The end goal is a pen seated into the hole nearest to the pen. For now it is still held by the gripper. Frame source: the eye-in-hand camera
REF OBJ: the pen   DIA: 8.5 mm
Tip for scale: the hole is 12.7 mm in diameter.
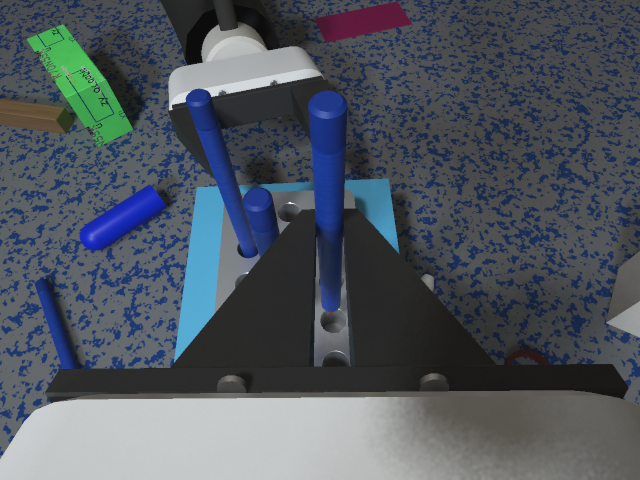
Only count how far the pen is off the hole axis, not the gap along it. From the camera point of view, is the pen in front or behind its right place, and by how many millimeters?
In front, 1.1 mm
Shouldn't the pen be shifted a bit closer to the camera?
No
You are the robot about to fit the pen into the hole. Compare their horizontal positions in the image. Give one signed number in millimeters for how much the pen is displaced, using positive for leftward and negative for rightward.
+1.0 mm
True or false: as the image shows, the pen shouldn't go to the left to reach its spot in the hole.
True
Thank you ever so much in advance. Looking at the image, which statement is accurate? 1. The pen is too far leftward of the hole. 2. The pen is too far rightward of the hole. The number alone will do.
1
